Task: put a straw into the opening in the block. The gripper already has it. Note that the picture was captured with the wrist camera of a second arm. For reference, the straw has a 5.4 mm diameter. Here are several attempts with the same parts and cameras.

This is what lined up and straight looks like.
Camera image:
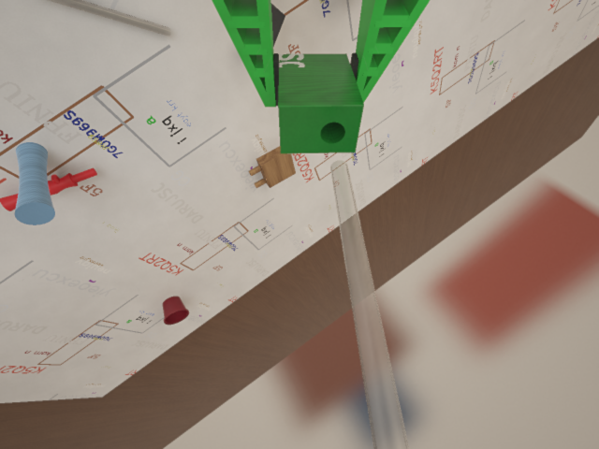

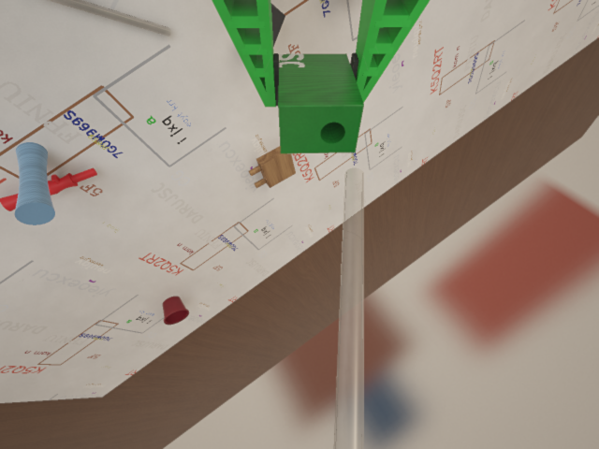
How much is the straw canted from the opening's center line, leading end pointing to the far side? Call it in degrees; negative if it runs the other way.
-7.7
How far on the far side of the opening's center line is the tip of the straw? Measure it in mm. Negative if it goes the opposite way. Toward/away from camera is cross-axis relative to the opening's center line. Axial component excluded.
-0.3
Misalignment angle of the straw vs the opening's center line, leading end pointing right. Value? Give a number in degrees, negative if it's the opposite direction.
+10.6

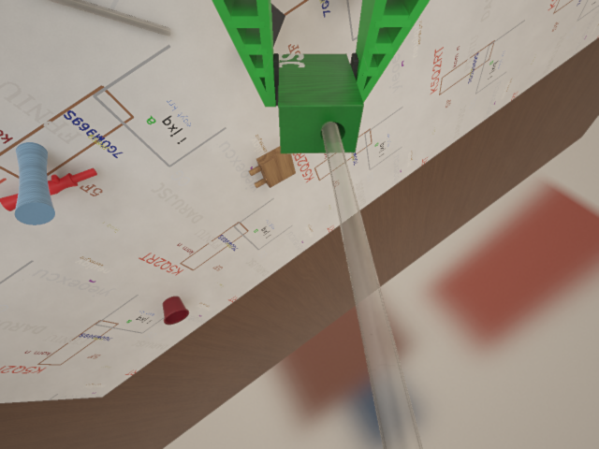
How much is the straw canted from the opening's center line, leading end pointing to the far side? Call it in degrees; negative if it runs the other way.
+1.5
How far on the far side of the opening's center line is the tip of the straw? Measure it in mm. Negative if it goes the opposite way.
-4.0
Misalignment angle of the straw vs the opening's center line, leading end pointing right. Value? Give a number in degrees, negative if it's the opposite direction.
-1.6

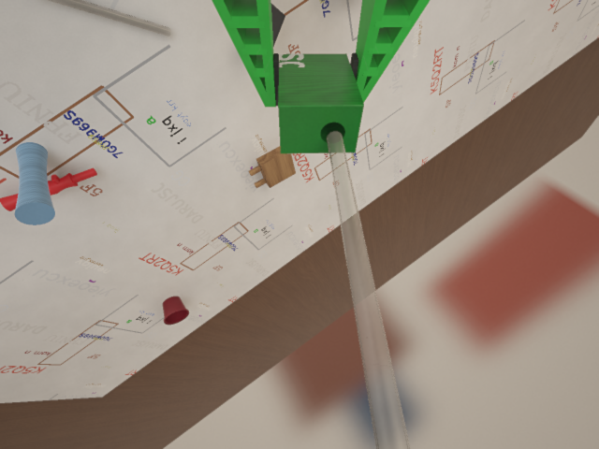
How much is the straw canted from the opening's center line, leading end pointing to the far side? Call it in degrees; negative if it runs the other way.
-0.4
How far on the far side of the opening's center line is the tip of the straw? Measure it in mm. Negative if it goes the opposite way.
+1.5
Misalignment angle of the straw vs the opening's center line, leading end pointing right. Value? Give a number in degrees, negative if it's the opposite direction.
0.0

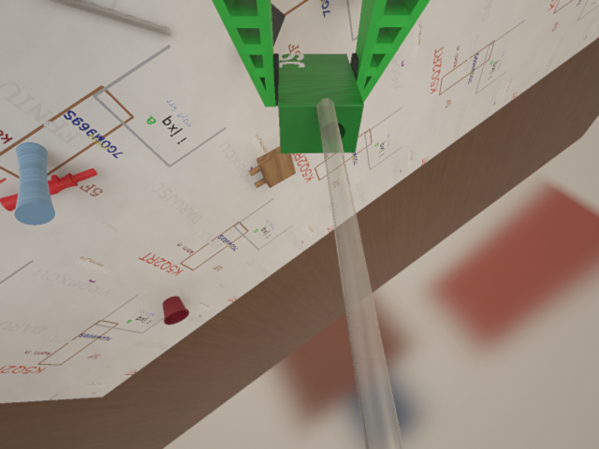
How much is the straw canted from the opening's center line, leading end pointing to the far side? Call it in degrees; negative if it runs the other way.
-4.4
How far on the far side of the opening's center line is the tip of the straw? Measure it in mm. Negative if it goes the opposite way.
-11.9
